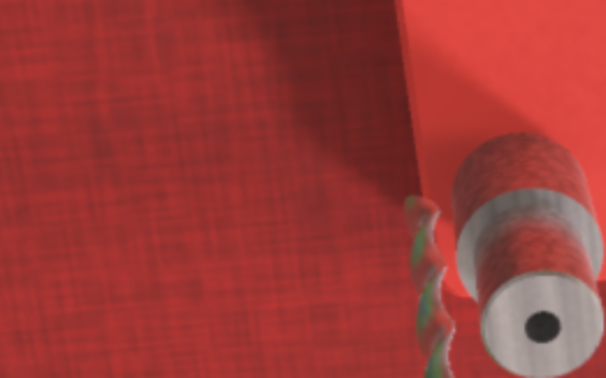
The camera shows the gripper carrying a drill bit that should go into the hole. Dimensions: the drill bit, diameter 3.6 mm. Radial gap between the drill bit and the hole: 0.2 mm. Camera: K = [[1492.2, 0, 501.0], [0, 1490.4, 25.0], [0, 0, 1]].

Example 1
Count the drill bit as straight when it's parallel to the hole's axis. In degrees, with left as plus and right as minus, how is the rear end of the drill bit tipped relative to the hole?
-2°
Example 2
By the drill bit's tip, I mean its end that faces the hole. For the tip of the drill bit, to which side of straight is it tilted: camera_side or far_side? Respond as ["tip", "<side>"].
["tip", "camera_side"]
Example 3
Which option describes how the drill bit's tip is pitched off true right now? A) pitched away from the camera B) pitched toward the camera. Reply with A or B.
B
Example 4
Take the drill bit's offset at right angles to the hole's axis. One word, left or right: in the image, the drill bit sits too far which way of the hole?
left
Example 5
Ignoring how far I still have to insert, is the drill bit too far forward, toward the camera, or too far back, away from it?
It's too far forward.
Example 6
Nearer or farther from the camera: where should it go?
farther
